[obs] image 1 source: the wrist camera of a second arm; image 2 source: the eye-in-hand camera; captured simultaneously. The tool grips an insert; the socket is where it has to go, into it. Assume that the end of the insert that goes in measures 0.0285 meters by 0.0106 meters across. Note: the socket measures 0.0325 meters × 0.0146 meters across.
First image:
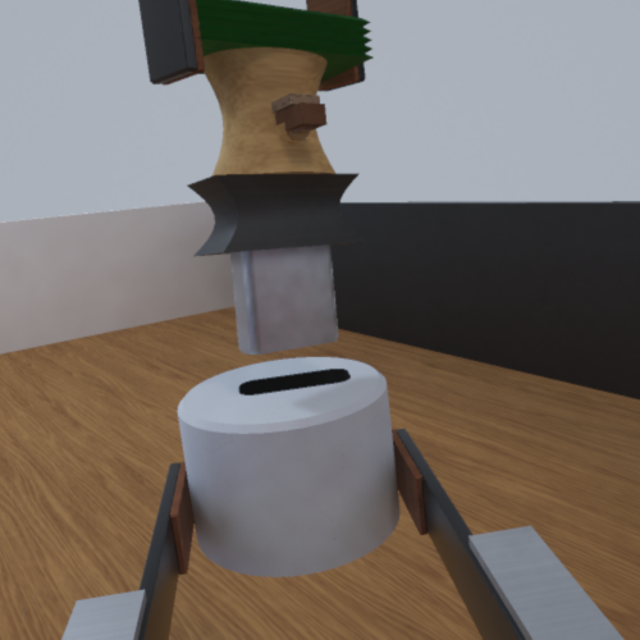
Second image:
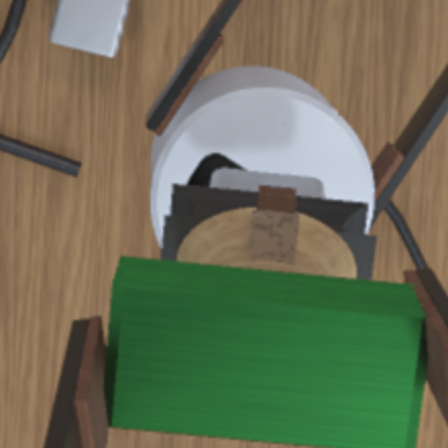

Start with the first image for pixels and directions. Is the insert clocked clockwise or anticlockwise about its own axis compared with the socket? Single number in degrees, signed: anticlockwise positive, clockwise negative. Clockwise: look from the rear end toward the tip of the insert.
+28

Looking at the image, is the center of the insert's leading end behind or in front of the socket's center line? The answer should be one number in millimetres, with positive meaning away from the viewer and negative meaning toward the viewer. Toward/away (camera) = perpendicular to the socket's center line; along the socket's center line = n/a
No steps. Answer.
-7

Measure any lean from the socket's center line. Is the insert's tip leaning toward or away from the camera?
It's leaning toward the camera.

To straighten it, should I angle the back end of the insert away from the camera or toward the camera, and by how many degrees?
Toward the camera, 8 degrees

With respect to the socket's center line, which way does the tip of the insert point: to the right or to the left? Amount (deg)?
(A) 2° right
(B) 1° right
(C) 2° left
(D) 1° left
C

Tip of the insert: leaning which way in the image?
Left

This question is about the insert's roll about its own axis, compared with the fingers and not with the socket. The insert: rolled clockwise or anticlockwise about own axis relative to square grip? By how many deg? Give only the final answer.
clockwise, 13°

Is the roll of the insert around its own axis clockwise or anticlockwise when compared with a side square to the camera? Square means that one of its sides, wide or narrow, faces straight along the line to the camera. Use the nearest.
anticlockwise
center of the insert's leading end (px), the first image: x=290, y=346
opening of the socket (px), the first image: x=294, y=381
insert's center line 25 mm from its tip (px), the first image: x=282, y=257
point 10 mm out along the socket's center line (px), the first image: x=290, y=348
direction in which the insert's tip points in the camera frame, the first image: [0.09, 1.00, 0.01]
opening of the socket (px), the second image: x=245, y=201
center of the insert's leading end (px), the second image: x=266, y=191
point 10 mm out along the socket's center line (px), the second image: x=249, y=212
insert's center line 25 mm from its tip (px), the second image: x=266, y=229
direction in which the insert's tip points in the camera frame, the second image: [0.00, -0.17, 0.99]
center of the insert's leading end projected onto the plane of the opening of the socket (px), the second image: x=261, y=179
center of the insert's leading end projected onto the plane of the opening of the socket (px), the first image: x=295, y=389

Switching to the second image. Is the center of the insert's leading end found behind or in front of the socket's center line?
in front
